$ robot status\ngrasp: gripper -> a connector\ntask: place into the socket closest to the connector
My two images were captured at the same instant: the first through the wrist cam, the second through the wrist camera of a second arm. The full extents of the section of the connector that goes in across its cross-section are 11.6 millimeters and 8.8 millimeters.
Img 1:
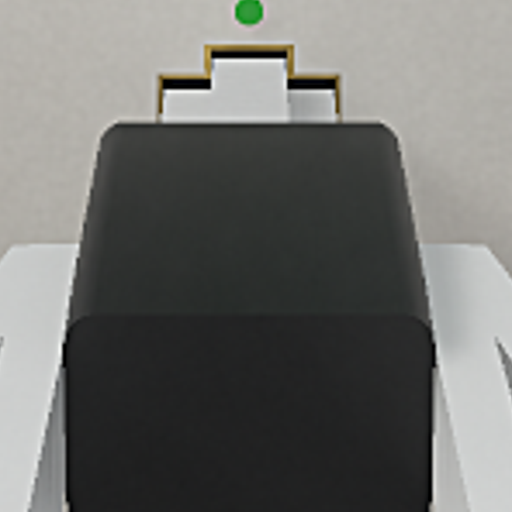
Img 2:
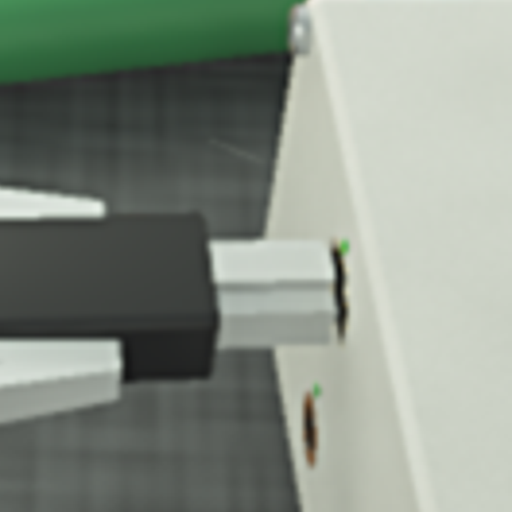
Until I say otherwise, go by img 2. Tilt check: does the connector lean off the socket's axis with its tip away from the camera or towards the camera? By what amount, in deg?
0°
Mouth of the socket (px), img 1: (249, 126)
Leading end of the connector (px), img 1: (249, 132)
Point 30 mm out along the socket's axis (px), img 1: (248, 301)
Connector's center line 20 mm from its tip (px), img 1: (249, 243)
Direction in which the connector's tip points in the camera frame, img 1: [0.00, -0.27, 0.96]
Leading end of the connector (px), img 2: (326, 291)
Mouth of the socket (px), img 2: (337, 291)
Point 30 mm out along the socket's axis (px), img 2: (100, 298)
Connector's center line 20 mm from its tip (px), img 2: (169, 296)
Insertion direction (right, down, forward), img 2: [0.99, -0.02, 0.15]
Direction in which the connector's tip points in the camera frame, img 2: [0.99, -0.02, 0.15]
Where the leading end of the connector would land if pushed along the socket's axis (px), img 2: (337, 291)
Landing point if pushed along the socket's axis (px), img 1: (249, 126)
